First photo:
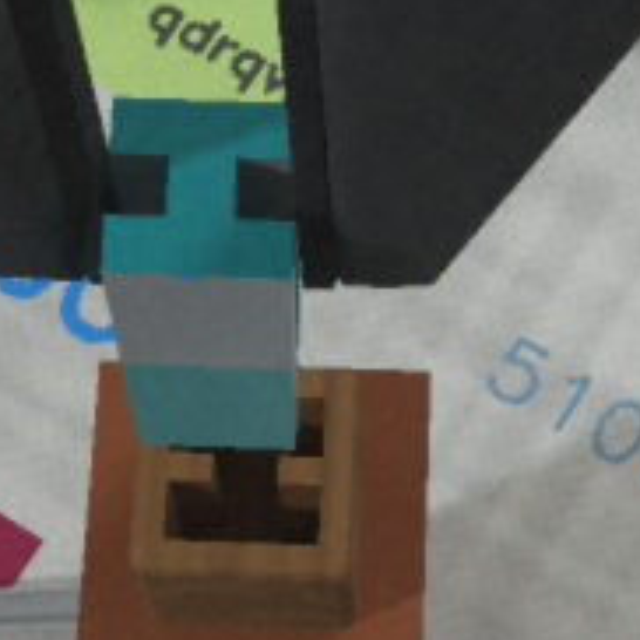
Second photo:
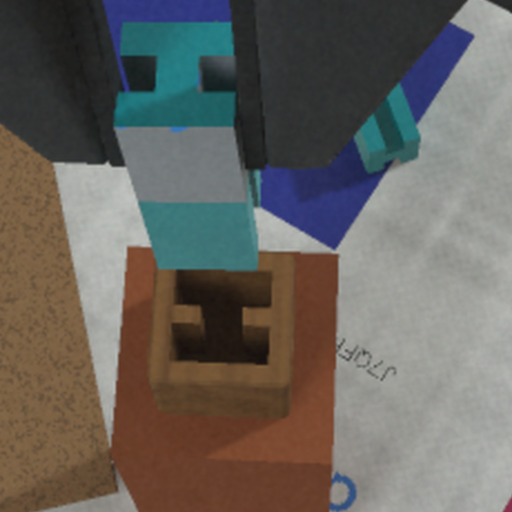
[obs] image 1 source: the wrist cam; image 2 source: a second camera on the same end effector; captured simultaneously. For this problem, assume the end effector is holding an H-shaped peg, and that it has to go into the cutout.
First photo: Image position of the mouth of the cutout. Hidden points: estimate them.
(245, 468)
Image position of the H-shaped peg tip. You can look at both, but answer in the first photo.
(221, 372)
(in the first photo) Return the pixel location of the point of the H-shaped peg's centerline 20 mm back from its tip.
(209, 266)
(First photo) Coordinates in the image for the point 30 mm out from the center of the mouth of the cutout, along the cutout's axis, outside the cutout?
(218, 324)
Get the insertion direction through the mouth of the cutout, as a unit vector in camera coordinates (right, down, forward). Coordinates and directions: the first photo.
[0.04, 0.36, 0.93]
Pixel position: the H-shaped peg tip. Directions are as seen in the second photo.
(210, 223)
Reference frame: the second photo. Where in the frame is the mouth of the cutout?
(221, 315)
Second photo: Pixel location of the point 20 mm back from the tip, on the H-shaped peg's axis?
(191, 138)
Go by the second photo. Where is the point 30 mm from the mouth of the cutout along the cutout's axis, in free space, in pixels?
(206, 223)
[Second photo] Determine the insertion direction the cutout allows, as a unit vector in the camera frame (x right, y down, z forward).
[0.04, 0.38, 0.92]
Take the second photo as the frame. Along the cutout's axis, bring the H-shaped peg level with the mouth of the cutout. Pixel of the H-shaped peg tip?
(222, 302)
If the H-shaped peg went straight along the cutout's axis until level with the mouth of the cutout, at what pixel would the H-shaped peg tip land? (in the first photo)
(243, 489)
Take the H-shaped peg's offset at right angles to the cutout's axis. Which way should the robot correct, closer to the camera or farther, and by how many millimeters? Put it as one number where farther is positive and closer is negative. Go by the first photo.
+2 mm
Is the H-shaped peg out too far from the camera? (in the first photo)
No
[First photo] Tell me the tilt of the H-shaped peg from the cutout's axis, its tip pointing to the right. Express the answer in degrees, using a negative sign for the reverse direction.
-1
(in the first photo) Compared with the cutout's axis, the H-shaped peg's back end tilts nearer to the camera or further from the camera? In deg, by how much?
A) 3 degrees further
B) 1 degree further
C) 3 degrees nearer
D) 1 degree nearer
C
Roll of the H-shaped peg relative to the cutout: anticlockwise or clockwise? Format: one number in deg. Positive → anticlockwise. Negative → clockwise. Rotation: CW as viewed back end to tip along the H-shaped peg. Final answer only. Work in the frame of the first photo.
1
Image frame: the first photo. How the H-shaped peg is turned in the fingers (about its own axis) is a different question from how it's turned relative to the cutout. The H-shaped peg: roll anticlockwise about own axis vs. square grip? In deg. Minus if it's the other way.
0
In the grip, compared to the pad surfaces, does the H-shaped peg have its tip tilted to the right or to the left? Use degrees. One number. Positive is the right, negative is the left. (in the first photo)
-2
